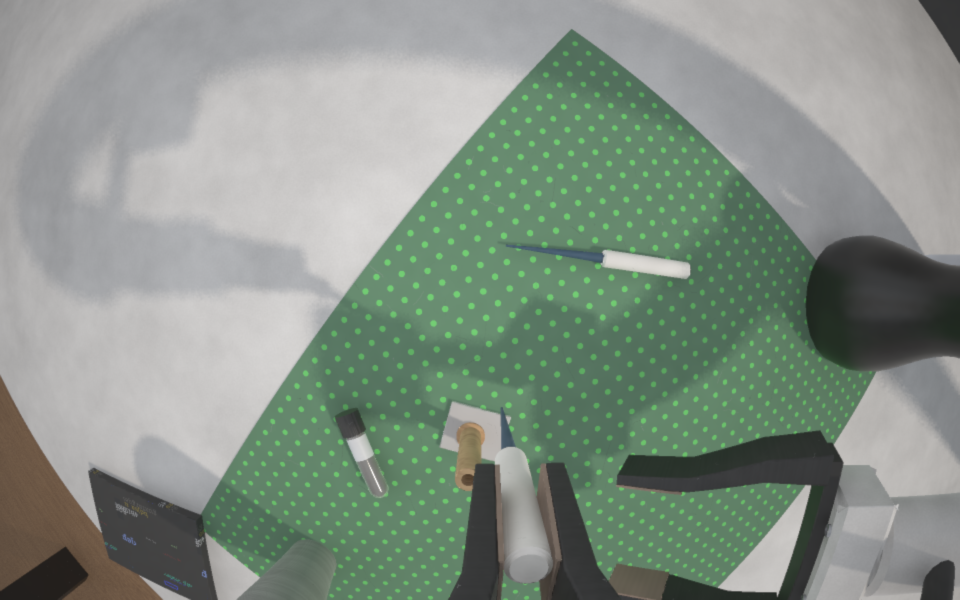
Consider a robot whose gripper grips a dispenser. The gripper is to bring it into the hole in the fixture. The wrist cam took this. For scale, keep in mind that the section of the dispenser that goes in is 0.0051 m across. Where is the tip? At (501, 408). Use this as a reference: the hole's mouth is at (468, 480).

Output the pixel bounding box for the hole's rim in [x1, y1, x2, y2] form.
[461, 473, 475, 486]
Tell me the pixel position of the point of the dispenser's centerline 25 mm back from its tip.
(505, 430)
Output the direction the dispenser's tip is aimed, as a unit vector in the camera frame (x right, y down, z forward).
[0.00, -0.05, 1.00]
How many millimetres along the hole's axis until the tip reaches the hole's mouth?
0.1 mm
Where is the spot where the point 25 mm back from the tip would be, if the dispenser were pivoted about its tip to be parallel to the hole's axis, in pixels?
(505, 430)
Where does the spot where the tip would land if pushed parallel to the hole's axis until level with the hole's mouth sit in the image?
(501, 408)
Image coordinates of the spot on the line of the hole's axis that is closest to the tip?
(468, 480)
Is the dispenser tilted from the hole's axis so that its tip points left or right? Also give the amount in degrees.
0°
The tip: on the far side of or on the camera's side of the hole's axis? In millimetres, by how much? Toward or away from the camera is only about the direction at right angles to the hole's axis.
30.9 mm to the camera's side
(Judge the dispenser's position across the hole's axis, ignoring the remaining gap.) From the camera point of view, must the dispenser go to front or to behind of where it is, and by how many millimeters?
To behind, 30.9 mm
